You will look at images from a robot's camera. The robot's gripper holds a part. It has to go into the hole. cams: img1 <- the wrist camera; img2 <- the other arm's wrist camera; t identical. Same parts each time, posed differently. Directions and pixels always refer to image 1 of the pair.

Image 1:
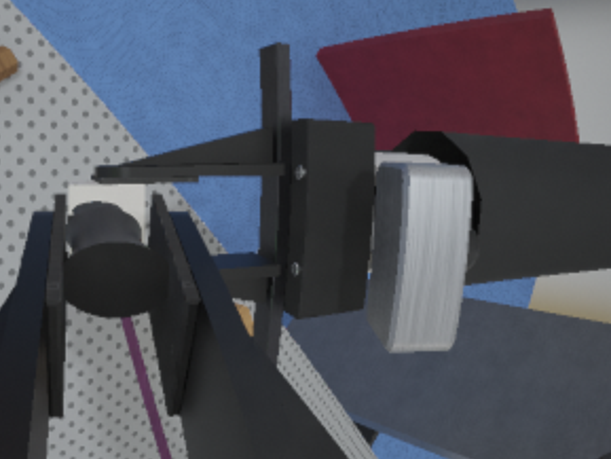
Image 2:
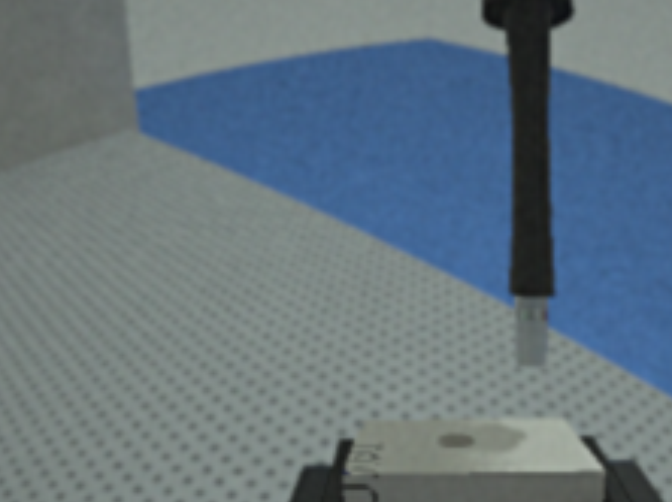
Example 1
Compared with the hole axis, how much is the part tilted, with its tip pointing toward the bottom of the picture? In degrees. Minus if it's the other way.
0
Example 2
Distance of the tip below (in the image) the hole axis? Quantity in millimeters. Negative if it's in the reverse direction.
-9.3
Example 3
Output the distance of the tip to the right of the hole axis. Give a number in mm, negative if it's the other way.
-3.1
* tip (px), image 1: (96,207)
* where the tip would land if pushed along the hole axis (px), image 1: (95,203)
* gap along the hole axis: 8.9 mm

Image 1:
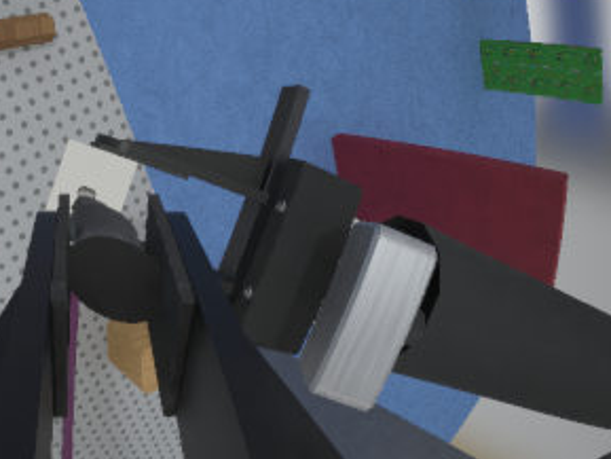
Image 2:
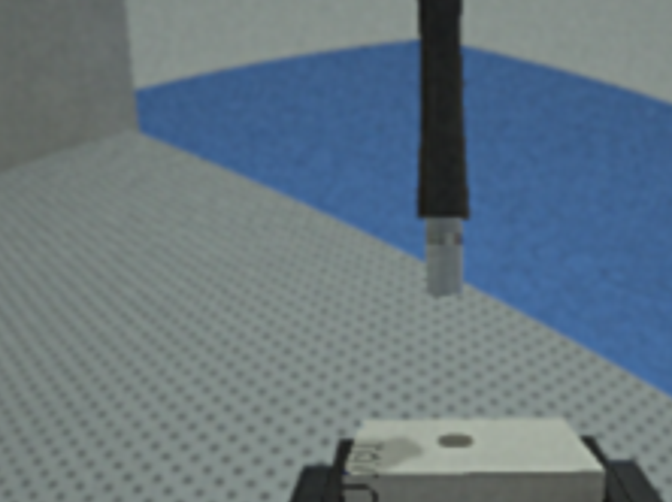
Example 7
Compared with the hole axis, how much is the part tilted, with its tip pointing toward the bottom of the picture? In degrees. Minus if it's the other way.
0
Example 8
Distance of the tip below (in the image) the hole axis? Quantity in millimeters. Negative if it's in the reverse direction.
2.2
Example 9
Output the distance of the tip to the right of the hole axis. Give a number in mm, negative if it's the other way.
2.7
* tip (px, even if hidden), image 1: (96,207)
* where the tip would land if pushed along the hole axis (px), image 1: (94,200)
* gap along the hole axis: 17.7 mm

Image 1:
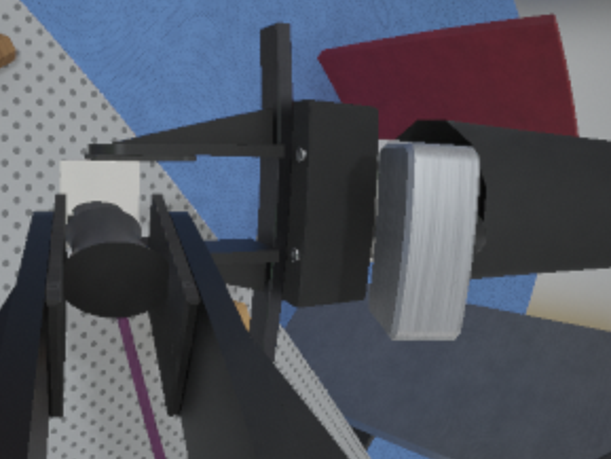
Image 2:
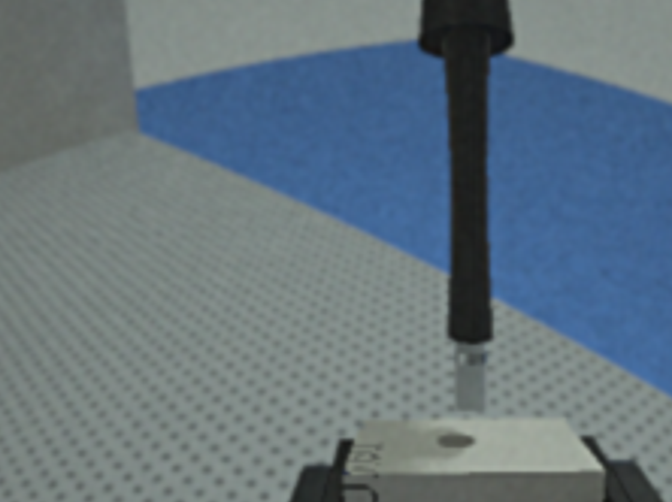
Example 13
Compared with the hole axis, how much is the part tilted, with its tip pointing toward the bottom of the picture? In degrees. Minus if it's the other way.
0
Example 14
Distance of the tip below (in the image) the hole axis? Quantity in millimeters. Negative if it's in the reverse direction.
-1.8
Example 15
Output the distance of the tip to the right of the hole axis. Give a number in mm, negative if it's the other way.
-0.5
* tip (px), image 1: (96,207)
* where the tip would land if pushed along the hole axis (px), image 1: (95,205)
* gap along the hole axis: 4.0 mm

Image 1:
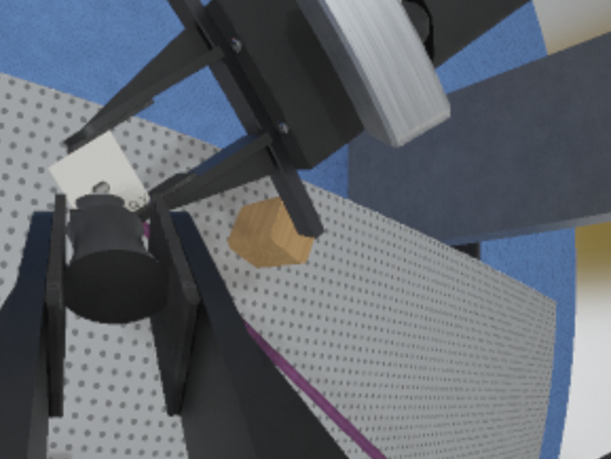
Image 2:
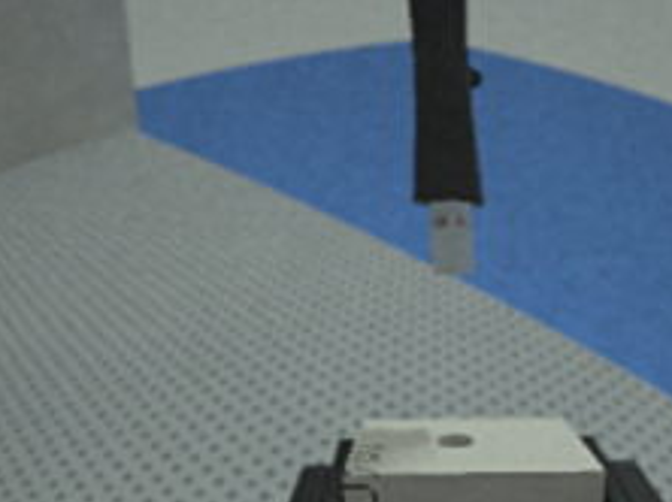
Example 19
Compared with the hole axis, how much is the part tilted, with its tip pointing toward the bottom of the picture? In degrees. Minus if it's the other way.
-3
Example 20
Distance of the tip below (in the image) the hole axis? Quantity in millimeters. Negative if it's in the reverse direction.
0.8
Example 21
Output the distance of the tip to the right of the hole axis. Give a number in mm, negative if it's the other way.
-1.4
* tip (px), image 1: (98,198)
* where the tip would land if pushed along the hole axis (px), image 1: (96,191)
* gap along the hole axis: 19.7 mm

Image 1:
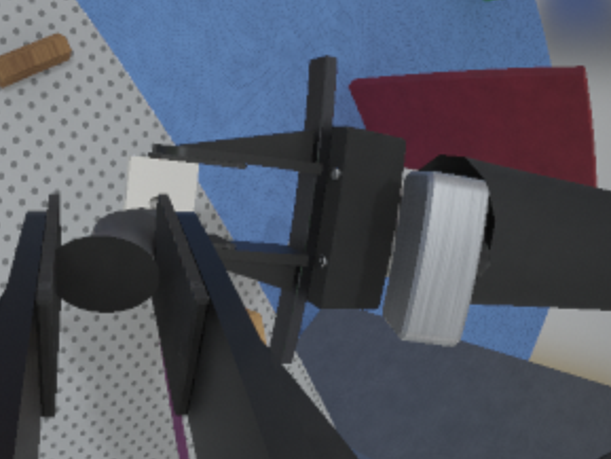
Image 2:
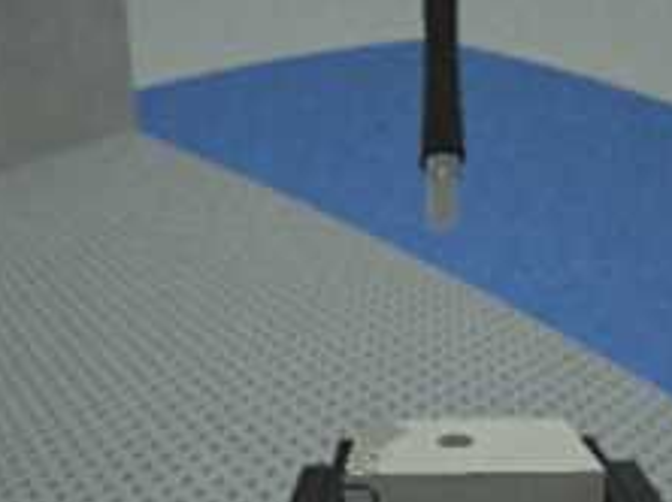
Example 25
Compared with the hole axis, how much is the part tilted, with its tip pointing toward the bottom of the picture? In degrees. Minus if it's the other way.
1
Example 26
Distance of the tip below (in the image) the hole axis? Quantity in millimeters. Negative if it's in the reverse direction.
0.4
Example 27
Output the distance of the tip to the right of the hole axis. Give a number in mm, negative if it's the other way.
-6.6
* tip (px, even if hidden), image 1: (145,214)
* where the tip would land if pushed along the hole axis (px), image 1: (139,204)
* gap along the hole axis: 25.7 mm
